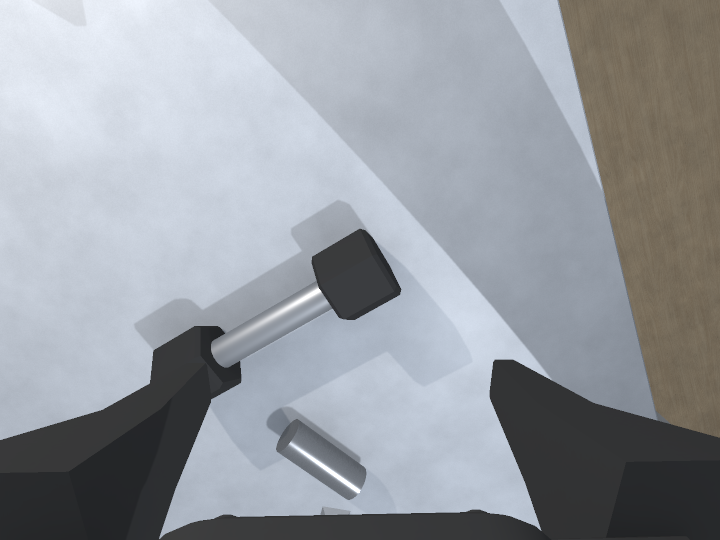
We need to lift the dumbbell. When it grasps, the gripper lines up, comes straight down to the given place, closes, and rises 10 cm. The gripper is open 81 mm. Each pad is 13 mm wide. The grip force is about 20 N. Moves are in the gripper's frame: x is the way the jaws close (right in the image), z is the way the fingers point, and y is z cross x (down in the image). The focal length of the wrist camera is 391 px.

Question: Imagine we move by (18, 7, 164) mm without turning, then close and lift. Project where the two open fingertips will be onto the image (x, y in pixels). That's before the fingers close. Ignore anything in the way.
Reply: (318, 251) and (435, 250)

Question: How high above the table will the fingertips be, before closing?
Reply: 37 mm

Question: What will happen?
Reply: It slips out as the fingers close.
